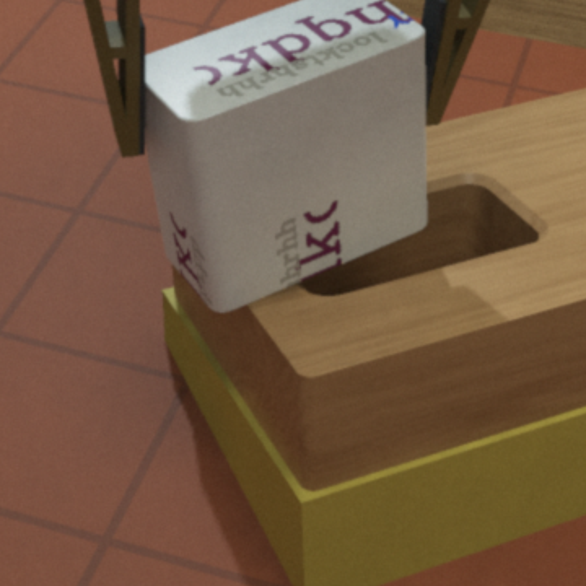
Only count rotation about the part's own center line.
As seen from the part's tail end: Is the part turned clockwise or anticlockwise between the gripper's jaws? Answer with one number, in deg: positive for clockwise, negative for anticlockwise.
-13

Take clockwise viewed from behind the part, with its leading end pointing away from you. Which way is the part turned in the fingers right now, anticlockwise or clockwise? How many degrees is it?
Anticlockwise, 13°
